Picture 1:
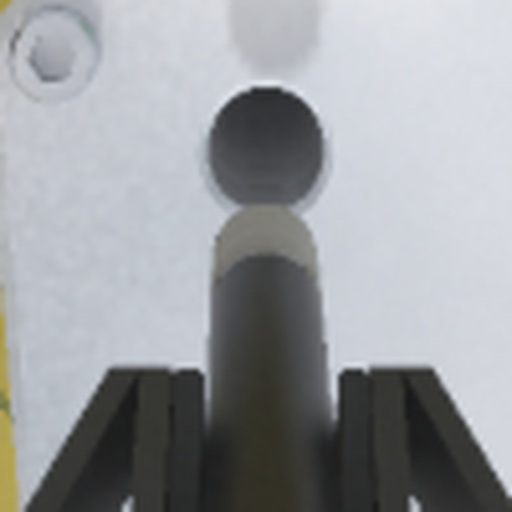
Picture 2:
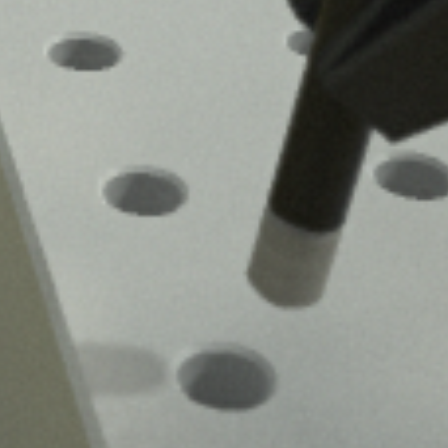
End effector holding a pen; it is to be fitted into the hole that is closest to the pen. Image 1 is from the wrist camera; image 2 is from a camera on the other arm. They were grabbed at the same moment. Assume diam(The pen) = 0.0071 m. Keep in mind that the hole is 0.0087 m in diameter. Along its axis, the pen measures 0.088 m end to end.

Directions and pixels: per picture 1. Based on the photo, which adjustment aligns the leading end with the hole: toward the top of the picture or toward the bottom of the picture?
up

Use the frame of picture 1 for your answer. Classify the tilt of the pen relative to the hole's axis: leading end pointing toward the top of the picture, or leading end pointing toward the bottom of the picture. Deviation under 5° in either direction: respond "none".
up

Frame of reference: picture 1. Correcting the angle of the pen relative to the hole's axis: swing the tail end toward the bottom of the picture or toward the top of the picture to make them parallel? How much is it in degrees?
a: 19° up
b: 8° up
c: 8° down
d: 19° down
b

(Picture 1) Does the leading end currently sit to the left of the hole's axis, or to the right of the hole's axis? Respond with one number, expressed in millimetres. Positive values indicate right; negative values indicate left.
-0.1
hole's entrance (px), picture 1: (266, 151)
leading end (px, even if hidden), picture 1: (264, 252)
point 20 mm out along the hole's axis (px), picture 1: (266, 222)
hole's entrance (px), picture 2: (223, 374)
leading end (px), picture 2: (282, 291)
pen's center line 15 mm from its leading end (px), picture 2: (323, 149)
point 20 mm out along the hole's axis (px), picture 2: (246, 189)
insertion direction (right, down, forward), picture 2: [-0.06, 0.93, 0.37]
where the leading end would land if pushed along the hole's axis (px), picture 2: (271, 375)
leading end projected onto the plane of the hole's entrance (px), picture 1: (264, 216)

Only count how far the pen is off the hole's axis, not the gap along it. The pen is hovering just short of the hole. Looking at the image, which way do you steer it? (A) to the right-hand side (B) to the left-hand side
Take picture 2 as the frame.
B

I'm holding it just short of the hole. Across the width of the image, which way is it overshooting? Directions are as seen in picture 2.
To the right.
